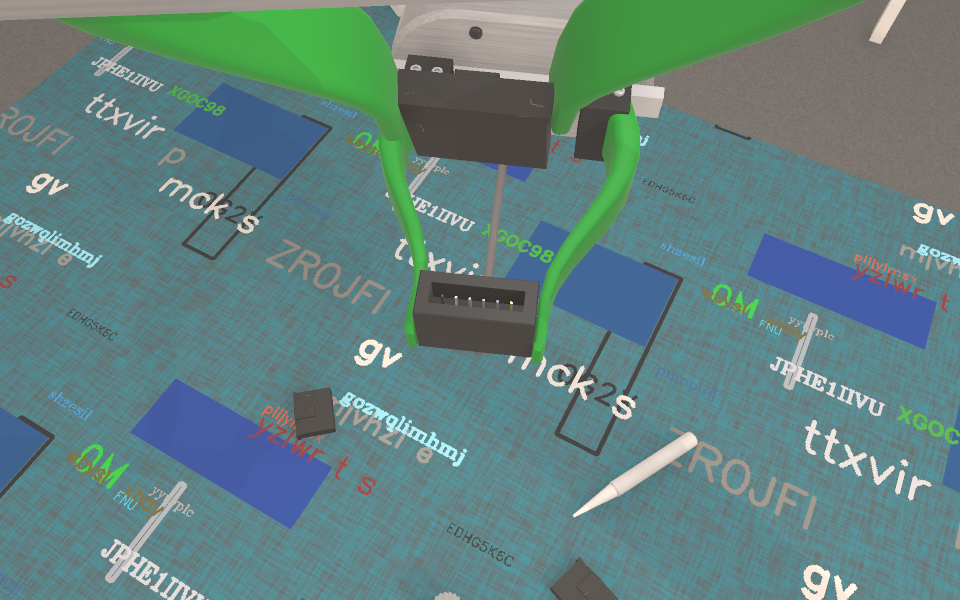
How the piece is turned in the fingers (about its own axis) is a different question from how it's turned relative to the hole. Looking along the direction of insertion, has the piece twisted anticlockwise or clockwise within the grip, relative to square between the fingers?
clockwise

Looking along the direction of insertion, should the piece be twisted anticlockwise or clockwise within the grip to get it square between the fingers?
anticlockwise

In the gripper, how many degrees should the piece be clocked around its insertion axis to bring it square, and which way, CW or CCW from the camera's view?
11° CCW

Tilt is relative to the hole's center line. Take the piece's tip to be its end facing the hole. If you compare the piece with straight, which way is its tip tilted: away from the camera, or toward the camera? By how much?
Away from the camera, 14 degrees

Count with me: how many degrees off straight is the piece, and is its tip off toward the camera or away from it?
14 degrees, away from the camera.

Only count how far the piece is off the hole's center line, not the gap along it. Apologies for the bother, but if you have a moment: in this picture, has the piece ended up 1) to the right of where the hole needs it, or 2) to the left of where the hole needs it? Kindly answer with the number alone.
1

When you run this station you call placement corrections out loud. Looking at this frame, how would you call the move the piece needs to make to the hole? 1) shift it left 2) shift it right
1

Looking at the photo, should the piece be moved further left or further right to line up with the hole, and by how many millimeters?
Further left, 3 mm

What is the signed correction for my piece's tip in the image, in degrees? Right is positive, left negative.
-5°

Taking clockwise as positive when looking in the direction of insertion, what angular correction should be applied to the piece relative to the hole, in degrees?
-3°

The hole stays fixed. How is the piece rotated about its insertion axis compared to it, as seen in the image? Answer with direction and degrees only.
clockwise 3 degrees
